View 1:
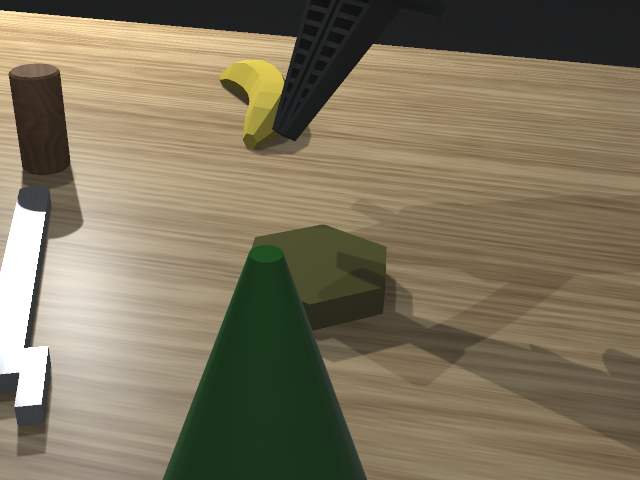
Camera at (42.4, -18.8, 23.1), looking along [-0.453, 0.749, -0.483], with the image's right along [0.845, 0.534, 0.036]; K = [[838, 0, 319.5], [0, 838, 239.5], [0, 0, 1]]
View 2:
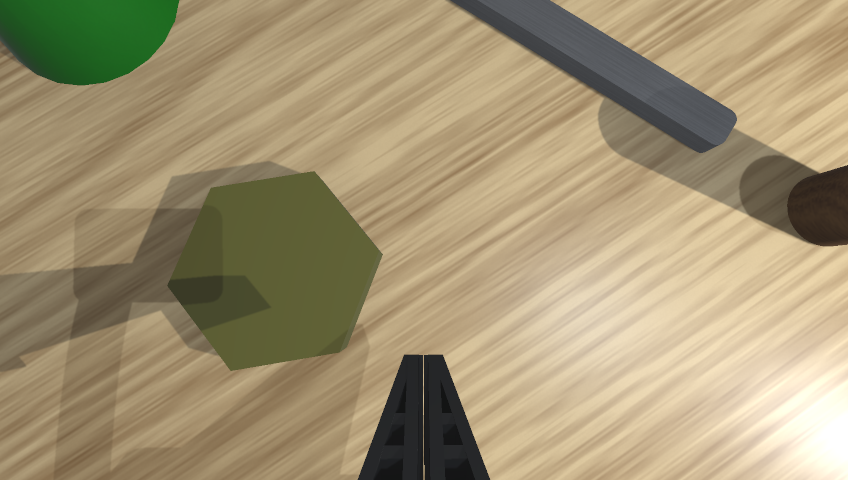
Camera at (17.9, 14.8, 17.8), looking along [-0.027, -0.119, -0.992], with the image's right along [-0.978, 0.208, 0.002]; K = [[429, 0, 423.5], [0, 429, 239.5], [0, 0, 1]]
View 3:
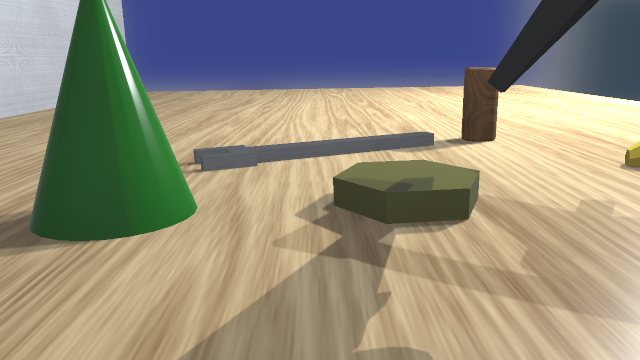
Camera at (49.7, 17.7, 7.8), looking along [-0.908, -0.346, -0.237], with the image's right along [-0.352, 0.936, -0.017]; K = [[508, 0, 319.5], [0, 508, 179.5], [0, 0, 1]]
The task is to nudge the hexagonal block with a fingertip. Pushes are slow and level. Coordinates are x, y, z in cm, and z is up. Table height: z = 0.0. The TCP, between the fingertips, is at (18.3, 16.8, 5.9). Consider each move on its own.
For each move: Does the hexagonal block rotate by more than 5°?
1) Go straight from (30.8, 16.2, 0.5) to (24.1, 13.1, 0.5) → No.
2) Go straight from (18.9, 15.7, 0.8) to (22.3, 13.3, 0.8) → No.
